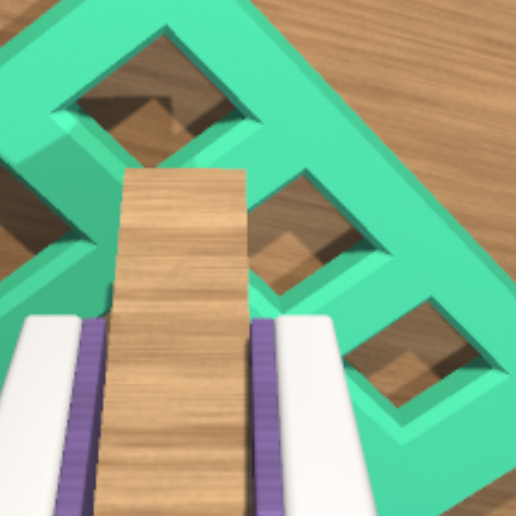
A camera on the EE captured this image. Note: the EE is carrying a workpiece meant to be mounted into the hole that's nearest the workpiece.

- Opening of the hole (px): (157, 119)
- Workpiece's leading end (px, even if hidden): (185, 213)
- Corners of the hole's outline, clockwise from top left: (64, 115), (164, 39), (247, 123), (150, 195)
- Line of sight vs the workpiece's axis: 40°
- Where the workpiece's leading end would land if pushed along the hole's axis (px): (180, 147)

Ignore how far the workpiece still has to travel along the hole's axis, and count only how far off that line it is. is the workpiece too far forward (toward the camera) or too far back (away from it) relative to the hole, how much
too far back, 4.5 mm

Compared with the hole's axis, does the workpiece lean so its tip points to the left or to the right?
Right

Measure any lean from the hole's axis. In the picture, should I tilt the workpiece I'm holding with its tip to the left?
Yes

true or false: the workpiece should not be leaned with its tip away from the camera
false
